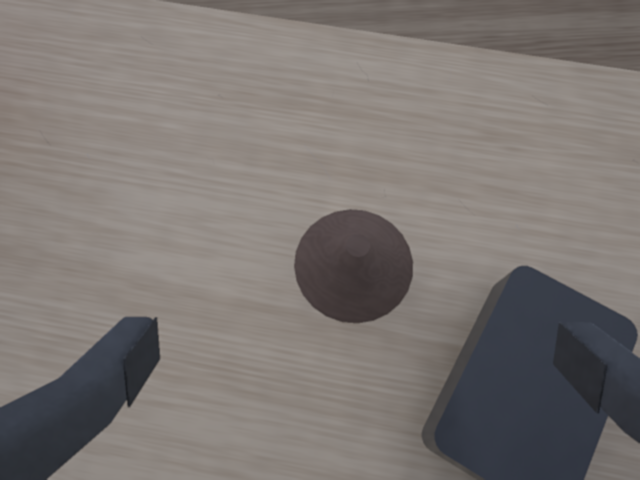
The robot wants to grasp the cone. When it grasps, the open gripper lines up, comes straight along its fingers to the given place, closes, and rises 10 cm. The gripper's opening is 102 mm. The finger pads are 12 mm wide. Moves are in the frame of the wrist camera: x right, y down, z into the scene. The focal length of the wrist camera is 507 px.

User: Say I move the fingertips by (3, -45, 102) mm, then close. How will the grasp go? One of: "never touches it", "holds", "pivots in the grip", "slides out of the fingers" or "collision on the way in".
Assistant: never touches it

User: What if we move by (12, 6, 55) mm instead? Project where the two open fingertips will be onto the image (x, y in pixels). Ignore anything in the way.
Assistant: (239, 325) and (518, 329)

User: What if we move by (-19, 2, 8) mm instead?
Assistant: (99, 339) and (473, 344)

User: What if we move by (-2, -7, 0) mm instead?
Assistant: (150, 312) and (546, 317)

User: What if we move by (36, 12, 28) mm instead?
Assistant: (302, 359) and (628, 363)

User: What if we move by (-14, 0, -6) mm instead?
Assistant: (95, 341) and (511, 346)

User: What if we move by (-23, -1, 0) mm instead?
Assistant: (70, 332) and (467, 337)
